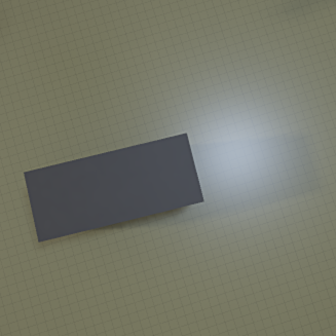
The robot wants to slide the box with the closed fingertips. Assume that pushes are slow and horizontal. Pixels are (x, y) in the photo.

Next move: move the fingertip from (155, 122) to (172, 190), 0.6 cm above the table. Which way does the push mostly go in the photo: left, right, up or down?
down

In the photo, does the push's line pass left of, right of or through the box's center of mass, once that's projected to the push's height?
Right of it

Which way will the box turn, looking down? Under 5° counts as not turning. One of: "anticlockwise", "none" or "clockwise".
clockwise
